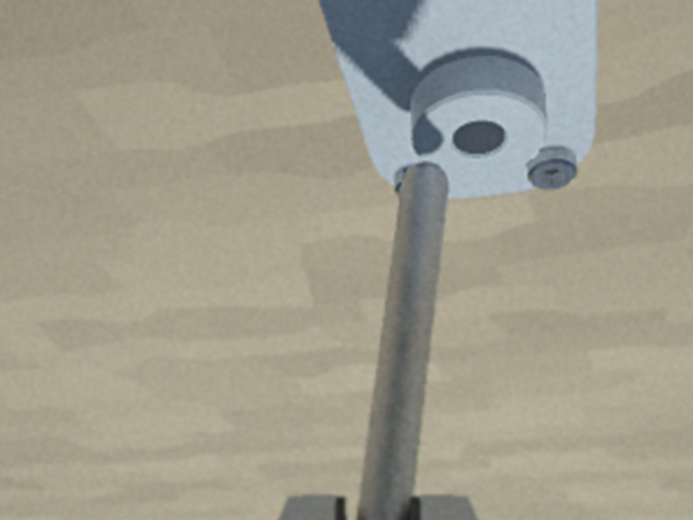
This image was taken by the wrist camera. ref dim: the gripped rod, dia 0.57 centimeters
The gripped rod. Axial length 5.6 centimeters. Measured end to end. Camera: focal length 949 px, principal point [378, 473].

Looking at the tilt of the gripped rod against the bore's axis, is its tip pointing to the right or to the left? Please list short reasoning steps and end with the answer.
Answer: Tip at [427, 166]
30 mm back along its center line: [398, 398]
If it were straight, that would be at [432, 400]
The difference has a component of 33.4 px to the left
At about 9.22 px/mm, that's 33.4 / 9.22 = 3.6 mm
Its rear end leans asin(3.6 / 30) = 7° that way, so its tip points to the right
Final answer: Right

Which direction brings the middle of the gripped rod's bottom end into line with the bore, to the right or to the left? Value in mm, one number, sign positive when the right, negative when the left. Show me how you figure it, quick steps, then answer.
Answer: Tip at [427, 166], bore at [479, 139]
Gap along the axis ≈ 2.5 mm
Pushed straight in, it lands at [427, 149]
Its miss has a component of 52.1 px to the left
Scale that way ≈ 8.48 px/mm
Offset = 52.1 / 8.48 = 6.1 mm
Final answer: 6.1

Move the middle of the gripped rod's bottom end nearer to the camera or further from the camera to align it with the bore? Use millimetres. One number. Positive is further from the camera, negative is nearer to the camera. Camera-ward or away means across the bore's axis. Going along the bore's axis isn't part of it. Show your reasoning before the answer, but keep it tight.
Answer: Tip at [427, 166], bore at [479, 139]
Gap along the axis ≈ 2.5 mm
Pushed straight in, it lands at [427, 149]
Its miss has a component of 6.1 px further from the camera
Scale that way ≈ 5.43 px/mm
Offset = 6.1 / 5.43 = 1.1 mm
Final answer: -1.1
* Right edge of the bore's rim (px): [505, 138]
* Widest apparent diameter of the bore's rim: 53 px
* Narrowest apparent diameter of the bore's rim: 34 px
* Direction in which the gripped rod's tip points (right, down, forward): [0.12, -0.94, 0.32]
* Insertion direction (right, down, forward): [0.00, -0.95, 0.32]
